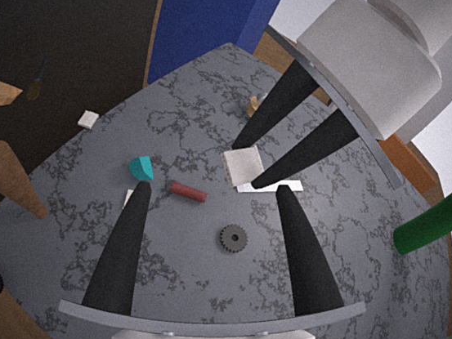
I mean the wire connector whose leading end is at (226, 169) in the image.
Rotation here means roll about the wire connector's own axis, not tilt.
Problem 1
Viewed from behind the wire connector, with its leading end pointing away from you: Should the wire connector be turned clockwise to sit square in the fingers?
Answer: Yes

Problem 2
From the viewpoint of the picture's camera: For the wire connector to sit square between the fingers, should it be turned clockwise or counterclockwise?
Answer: Counterclockwise
